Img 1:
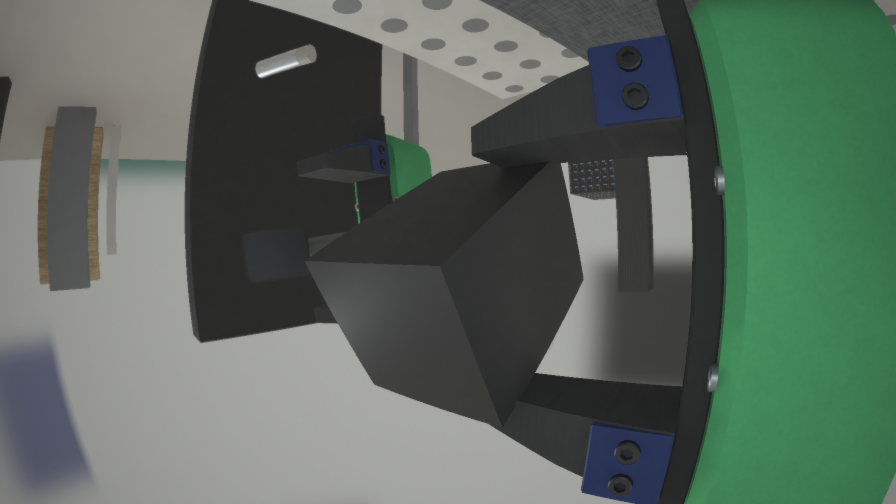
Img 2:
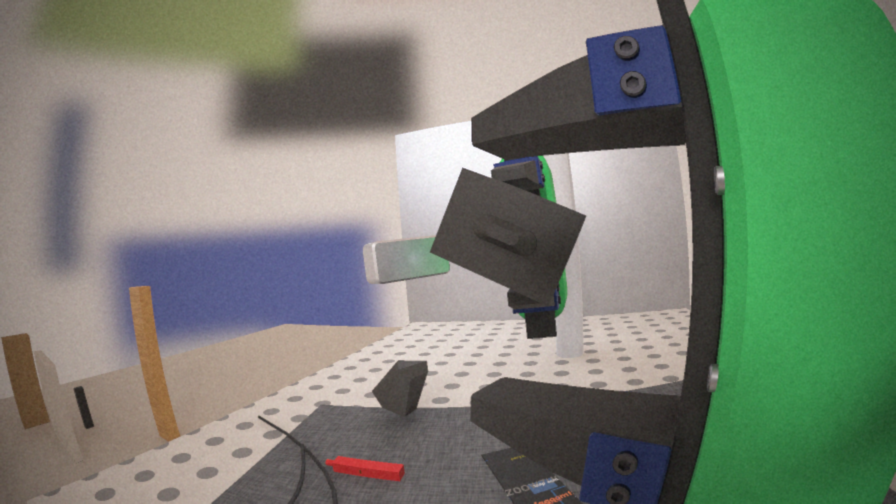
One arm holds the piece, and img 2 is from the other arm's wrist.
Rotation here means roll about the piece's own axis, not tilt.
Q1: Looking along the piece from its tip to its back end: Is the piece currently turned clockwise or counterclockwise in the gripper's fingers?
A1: Clockwise

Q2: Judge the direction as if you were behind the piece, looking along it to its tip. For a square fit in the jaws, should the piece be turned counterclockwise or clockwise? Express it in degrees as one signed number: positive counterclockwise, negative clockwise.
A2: -30

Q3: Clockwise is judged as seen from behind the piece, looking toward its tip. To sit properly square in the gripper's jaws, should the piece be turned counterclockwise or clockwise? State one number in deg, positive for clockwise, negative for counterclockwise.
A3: 30

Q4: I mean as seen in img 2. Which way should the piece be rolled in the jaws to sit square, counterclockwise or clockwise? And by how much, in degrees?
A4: 30° counterclockwise
